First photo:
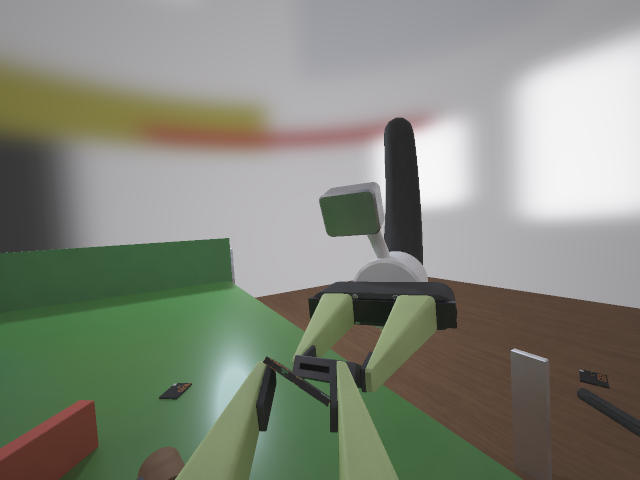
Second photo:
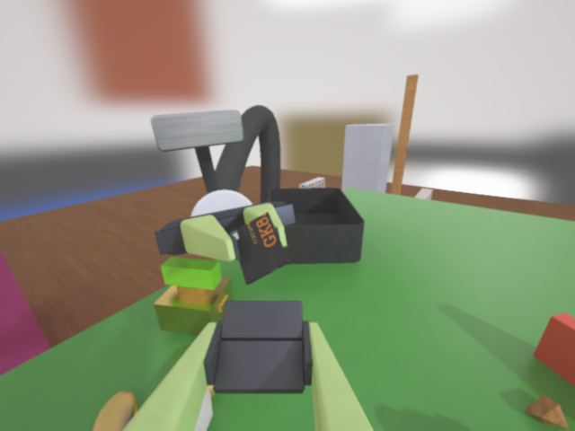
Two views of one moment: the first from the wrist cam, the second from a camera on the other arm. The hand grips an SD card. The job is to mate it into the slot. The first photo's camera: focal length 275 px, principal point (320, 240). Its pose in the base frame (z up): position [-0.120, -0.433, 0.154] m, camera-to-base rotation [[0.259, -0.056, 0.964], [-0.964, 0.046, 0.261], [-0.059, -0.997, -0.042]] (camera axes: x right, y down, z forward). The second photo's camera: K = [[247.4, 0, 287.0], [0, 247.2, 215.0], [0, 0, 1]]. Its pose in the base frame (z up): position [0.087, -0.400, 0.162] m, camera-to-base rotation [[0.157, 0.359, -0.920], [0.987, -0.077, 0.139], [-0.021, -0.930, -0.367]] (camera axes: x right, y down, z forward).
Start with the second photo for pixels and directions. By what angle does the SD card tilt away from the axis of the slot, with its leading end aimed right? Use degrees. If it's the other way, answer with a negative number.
21.1
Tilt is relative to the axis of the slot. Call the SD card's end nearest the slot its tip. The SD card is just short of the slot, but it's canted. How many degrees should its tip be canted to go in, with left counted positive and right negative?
+21.1°
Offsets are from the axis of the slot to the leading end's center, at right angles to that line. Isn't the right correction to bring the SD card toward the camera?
Yes
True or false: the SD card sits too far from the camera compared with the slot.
True
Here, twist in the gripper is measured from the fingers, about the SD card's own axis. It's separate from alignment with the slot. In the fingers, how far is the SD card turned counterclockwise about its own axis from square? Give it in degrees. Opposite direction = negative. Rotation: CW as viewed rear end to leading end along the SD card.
-30.2
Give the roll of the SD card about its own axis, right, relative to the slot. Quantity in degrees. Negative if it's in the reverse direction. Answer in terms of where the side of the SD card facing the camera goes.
-21.7
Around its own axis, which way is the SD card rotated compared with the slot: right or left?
left
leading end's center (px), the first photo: (304, 382)
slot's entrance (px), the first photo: (322, 369)
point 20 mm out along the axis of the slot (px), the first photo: (304, 363)
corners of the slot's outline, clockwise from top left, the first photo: (300, 363), (347, 369), (346, 375), (299, 368)
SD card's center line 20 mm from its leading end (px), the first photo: (299, 381)
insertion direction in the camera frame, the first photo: [0.39, 0.49, 0.78]
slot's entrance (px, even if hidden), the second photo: (264, 303)
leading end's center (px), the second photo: (267, 273)
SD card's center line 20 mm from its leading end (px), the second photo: (256, 240)
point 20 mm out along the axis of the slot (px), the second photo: (266, 260)
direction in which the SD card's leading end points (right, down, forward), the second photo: [0.36, 0.76, -0.54]
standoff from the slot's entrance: 16.5 mm
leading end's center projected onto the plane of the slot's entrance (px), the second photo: (266, 308)
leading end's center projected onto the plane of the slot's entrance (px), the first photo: (319, 385)
